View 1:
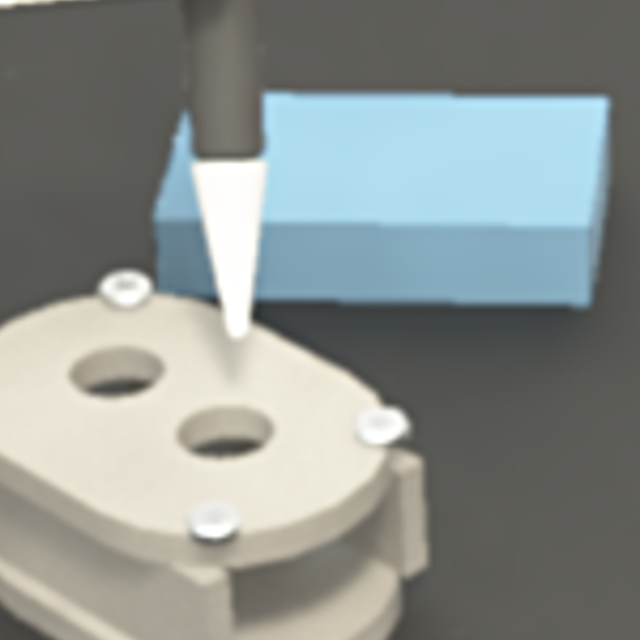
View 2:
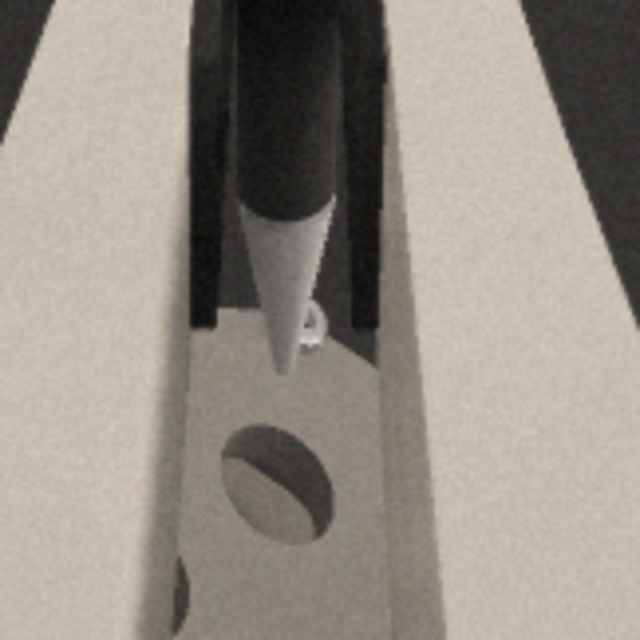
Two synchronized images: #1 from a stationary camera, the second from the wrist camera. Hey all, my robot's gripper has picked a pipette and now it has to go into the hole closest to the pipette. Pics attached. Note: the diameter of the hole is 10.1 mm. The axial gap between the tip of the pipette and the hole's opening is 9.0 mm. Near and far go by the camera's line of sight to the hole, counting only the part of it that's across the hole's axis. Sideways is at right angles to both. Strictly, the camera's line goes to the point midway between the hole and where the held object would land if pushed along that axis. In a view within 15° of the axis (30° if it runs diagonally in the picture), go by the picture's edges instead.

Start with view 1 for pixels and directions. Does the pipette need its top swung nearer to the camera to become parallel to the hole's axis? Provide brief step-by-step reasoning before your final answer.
If it were straight, the pipette would be seen about 59° from end-on
It's seen about 84° from end-on
Its top leans 84 - 59 = 25° further from the camera, so its tip points nearer to the camera
Answer: Yes

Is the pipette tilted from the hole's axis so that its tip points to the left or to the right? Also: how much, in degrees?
2° left

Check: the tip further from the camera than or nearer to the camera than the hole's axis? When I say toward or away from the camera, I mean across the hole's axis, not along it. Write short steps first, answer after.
View 1: tip at x=237, y=333, hole at x=225, y=432
View 2: tip at x=284, y=367, hole at x=277, y=483
Let g be the gap along the axis, d the offset away from view 1's camera, and s the offset to the right in view 1
s ≈ 2.2 mm
In view 1 it looks 9.5 mm out along the axis: 0.84 g + 0.54 d = 9.5
In view 2 it looks -4.1 mm across the axis (right is positive): -0.85 d - 0.52 s = -4.1
Solving: g = 9.1 mm, d = 3.5 mm
Answer: Further

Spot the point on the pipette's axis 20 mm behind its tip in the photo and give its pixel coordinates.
x=227, y=124

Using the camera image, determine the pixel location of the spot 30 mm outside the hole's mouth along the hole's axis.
x=199, y=160

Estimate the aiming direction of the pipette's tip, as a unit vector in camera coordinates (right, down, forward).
[0.03, 0.94, 0.34]

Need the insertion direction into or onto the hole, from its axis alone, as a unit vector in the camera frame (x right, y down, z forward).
[0.04, 0.71, 0.71]

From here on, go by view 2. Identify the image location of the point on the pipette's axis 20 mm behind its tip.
x=286, y=157

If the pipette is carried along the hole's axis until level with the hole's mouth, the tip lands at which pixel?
x=236, y=447

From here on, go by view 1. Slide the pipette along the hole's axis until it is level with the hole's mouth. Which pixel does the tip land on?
x=245, y=411
